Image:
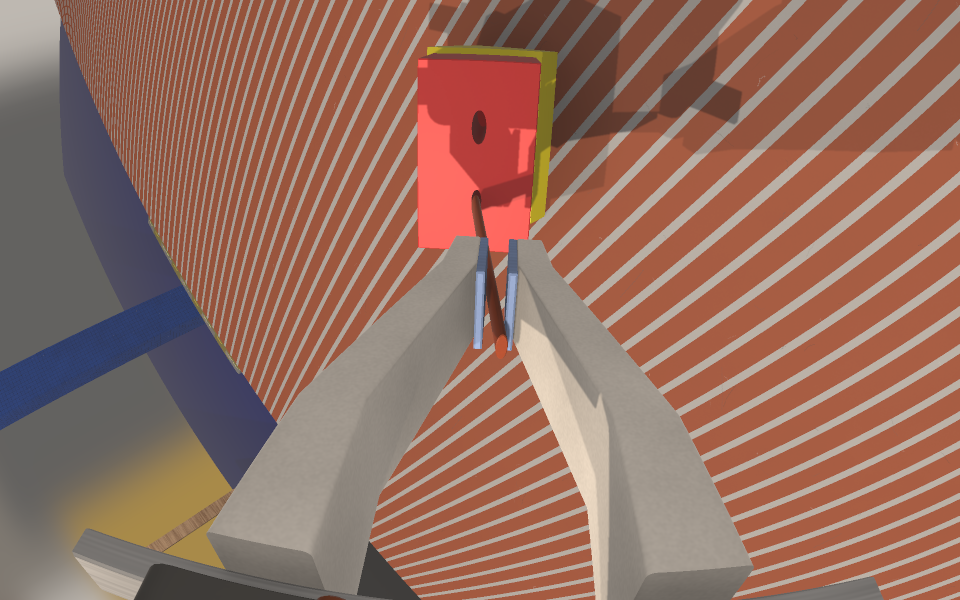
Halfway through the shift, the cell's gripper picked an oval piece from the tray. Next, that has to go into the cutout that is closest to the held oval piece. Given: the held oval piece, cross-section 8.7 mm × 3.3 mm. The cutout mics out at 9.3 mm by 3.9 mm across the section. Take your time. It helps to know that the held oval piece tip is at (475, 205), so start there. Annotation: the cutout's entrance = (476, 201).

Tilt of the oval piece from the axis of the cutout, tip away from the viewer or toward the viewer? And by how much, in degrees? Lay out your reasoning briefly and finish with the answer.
If it were straight, the oval piece would be seen about 20° from end-on
It's seen about 28° from end-on
Its rear end leans 28 - 20 = 8° away from the viewer, so its tip points toward the viewer
Final answer: Toward, 8 deg
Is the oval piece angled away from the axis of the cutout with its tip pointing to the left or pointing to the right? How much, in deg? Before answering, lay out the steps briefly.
Tip at (475, 205)
50 mm back along its center line: (489, 281)
If it were straight, that would be at (465, 260)
The difference has a component of 28.0 px to the right
At about 3.32 px/mm, that's 28.0 / 3.32 = 8.4 mm
Its rear end leans asin(8.4 / 50) = 10° that way, so its tip points to the left
Final answer: Left, 10 deg
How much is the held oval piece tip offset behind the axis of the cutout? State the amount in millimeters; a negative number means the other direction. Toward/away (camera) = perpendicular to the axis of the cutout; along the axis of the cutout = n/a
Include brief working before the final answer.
Tip at (475, 205), cutout at (476, 201)
Gap along the axis ≈ 2.4 mm
Pushed straight in, it lands at (475, 202)
Its miss has a component of 1.6 px away from the viewer
Scale that way ≈ 2.42 px/mm
Offset = 1.6 / 2.42 = 0.7 mm
Final answer: 0.7
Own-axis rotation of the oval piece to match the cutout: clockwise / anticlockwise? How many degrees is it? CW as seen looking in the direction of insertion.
0 deg
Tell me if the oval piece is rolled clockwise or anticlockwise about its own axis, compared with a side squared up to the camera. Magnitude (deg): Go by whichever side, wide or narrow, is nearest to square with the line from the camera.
Clockwise, 11 deg
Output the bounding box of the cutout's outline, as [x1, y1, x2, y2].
[471, 190, 481, 212]
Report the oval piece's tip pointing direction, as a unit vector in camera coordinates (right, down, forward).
[-0.09, -0.61, 0.78]
